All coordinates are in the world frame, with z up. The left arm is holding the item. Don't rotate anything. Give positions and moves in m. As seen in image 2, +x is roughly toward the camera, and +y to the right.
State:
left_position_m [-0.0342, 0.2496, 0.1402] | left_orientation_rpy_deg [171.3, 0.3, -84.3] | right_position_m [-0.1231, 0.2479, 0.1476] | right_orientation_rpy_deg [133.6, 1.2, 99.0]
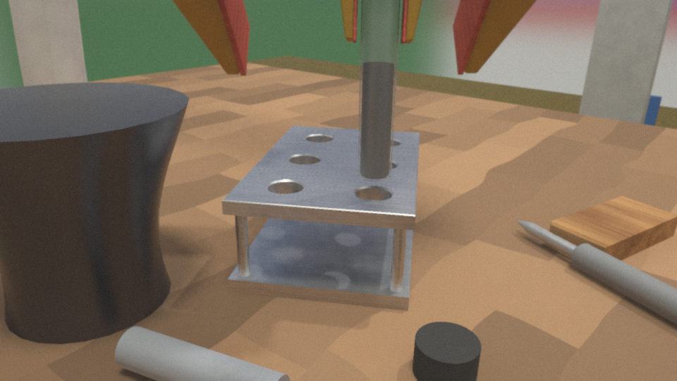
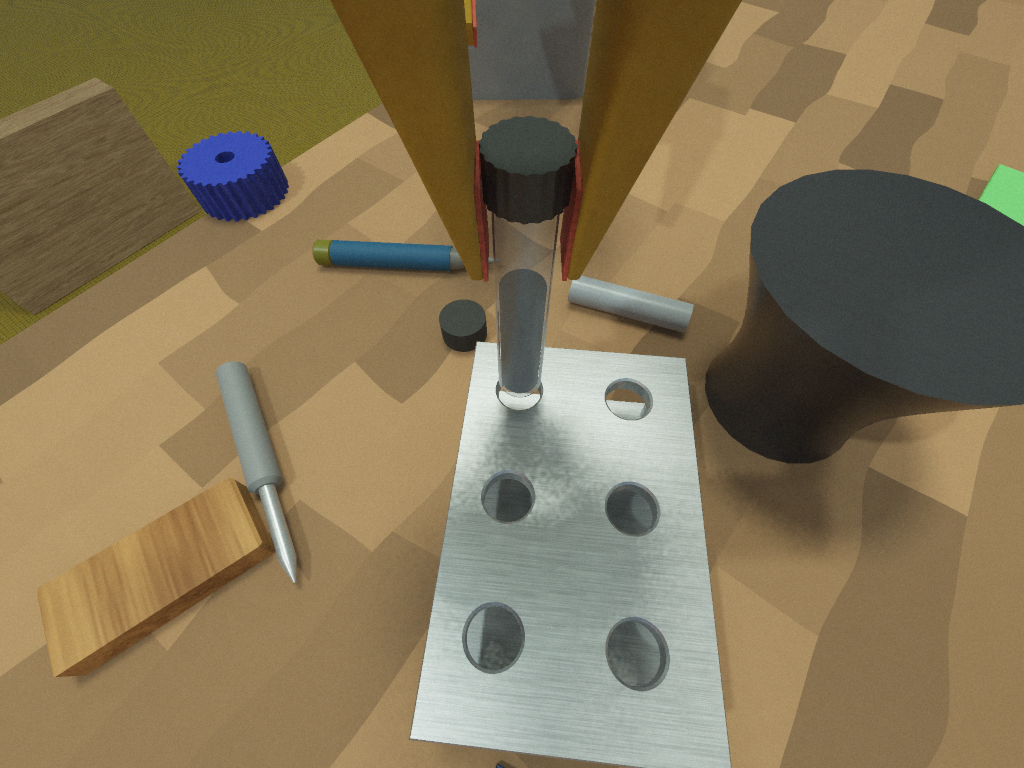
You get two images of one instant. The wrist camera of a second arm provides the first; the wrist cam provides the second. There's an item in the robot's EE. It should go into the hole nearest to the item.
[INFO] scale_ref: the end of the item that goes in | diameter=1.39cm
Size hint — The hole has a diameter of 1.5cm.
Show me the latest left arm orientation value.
[171.3, 0.3, -84.3]
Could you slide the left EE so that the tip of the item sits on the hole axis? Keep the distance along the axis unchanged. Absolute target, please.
[-0.0347, 0.2496, 0.1402]
